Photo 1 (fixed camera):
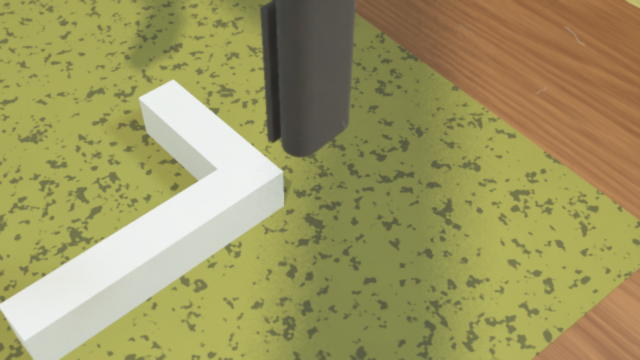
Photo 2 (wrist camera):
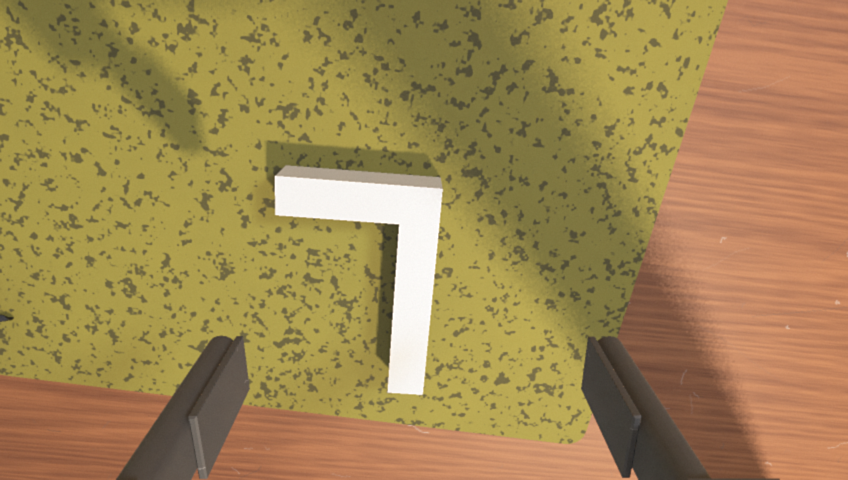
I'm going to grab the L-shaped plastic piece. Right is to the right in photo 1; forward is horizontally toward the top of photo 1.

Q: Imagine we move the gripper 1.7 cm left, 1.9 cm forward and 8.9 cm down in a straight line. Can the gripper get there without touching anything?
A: Yes
